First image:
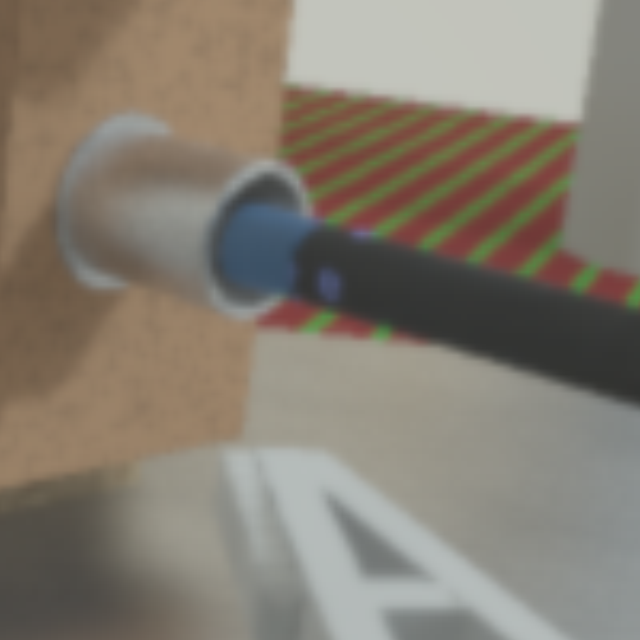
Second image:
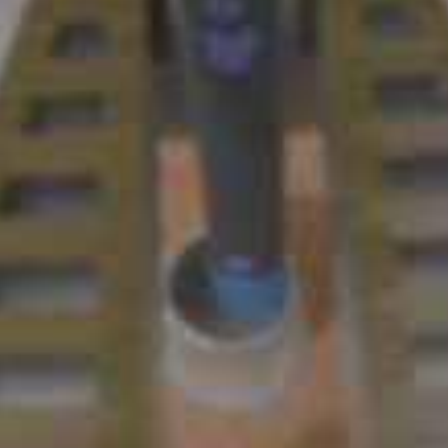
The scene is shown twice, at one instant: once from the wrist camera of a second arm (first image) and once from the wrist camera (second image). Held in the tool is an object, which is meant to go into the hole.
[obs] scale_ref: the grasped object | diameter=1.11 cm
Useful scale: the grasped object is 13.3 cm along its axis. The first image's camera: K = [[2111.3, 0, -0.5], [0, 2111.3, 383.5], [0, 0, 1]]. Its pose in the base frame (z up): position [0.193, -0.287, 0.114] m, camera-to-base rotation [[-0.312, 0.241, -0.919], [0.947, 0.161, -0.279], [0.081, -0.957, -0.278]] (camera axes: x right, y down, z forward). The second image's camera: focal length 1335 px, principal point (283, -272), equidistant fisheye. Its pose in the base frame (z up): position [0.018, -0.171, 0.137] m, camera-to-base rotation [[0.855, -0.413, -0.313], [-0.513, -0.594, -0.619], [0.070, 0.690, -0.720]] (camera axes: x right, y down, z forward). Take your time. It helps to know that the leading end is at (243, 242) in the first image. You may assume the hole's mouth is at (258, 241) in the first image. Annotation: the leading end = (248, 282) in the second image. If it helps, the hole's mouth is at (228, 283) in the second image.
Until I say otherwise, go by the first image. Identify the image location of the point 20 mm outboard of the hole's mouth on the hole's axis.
(373, 274)

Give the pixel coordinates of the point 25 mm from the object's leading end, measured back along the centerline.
(389, 285)

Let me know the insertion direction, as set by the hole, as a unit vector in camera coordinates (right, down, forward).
[-0.65, -0.26, 0.71]

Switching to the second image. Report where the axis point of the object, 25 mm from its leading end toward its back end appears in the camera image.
(244, 214)

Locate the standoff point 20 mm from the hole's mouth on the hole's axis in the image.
(223, 230)

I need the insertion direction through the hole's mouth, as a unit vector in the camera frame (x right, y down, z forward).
[0.00, 0.72, 0.69]

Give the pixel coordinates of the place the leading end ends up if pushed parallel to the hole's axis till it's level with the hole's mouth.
(248, 282)

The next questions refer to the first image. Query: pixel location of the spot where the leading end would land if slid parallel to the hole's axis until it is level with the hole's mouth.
(243, 242)

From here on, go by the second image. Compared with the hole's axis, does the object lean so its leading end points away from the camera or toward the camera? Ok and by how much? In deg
0 deg
